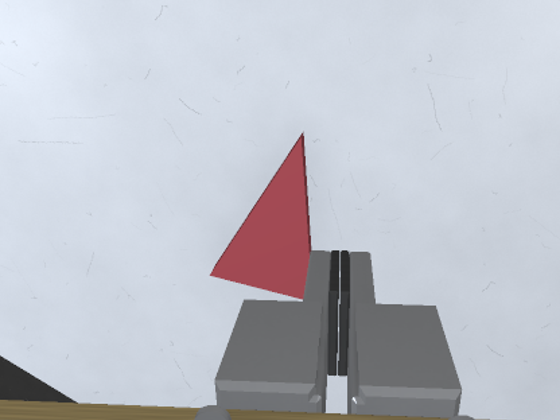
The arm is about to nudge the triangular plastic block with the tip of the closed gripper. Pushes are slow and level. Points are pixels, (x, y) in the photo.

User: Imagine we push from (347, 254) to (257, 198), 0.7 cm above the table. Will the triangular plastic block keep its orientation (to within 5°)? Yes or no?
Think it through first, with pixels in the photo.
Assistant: In the photo, it goes mostly left.
The center of mass is at (275, 237).
The push's line passes above the center of mass.
Pushing left, above the center of mass, turns it counterclockwise.
Answer: No
